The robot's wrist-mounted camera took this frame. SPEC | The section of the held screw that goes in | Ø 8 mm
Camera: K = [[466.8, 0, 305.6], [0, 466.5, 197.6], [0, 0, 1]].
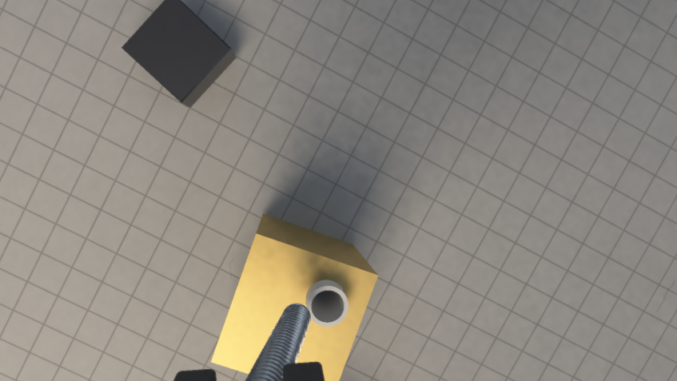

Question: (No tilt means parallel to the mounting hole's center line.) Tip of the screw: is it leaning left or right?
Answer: Right.
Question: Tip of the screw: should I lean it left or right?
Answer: Left.
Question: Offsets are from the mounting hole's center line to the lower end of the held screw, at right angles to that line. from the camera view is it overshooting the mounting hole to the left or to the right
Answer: to the left
